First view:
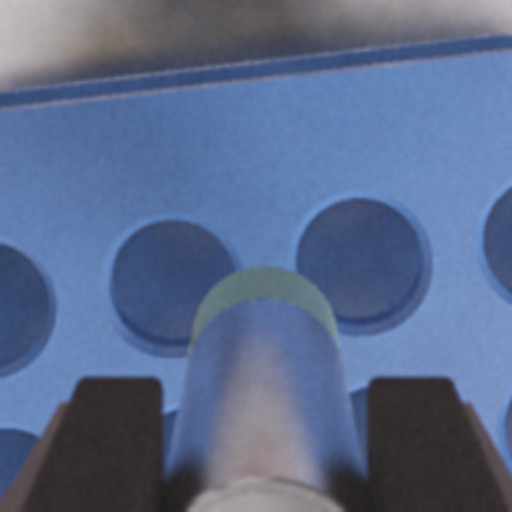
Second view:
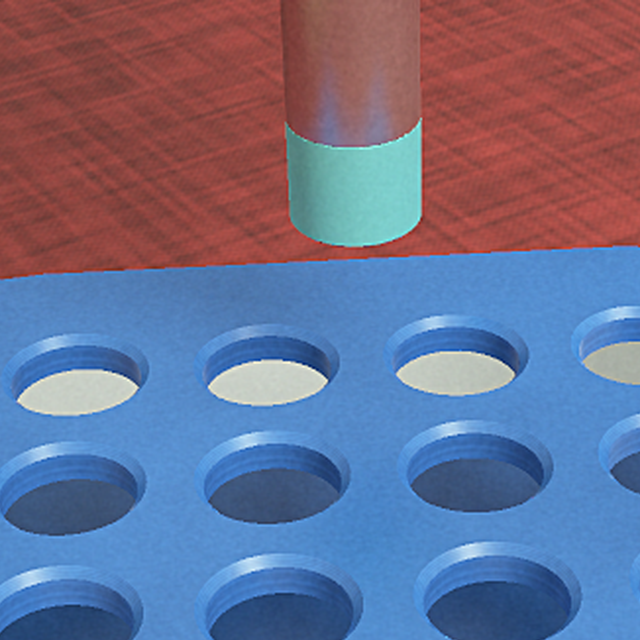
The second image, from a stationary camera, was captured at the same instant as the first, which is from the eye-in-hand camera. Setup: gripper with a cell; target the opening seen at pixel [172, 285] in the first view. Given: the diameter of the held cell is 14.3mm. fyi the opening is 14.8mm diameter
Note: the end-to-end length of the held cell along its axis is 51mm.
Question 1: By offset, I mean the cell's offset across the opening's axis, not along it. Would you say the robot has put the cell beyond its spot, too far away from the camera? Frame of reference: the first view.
No
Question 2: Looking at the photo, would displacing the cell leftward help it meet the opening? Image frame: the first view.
Yes
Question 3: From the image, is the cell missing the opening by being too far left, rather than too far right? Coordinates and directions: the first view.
No
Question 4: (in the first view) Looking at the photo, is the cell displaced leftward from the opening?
No
